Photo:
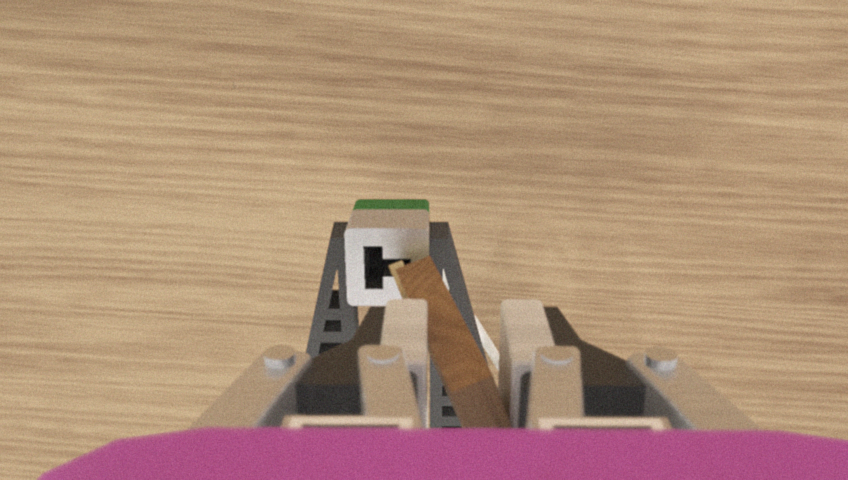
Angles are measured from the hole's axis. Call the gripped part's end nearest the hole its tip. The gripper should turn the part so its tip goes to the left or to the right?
So the tip goes to the right.
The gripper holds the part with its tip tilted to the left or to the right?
The tip is tilted to the left.
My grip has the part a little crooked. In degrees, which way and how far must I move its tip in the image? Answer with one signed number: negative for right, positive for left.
-12°
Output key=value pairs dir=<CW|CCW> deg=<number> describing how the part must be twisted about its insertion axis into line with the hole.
dir=CW deg=19
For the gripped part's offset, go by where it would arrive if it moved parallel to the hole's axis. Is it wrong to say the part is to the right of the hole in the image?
No
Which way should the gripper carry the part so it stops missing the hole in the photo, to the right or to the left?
It should carry it to the left.
